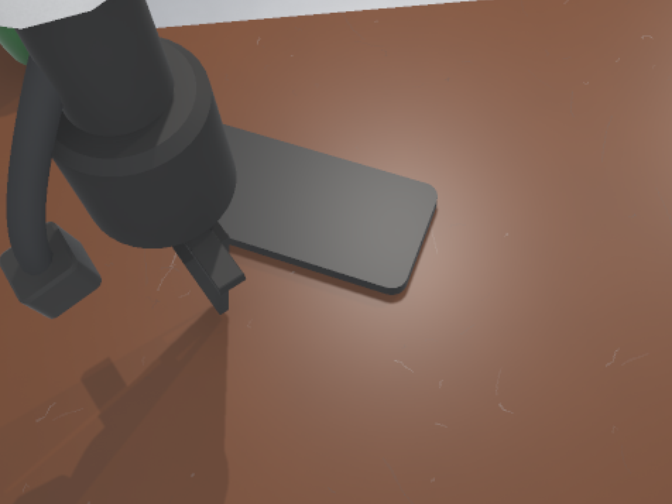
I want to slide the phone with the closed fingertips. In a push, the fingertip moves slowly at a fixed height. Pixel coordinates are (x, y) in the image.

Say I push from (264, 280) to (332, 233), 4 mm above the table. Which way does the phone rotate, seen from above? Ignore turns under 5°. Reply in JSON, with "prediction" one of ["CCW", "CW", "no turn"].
{"prediction": "CCW"}
